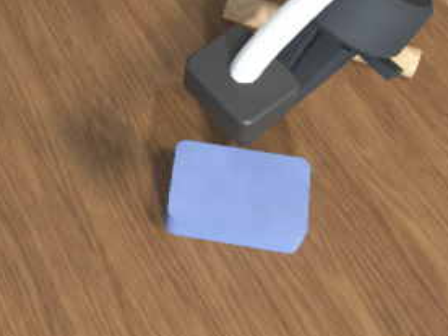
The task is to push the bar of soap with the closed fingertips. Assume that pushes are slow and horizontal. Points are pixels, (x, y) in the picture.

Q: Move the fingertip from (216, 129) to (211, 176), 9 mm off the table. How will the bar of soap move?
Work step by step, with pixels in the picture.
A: In the picture, it goes mostly down.
The center of mass is at (237, 196).
The push's line passes left of the center of mass.
Pushing down, left of the center of mass, turns it counterclockwise.
Answer: It slides, and turns counterclockwise by about 15° (seen from above).
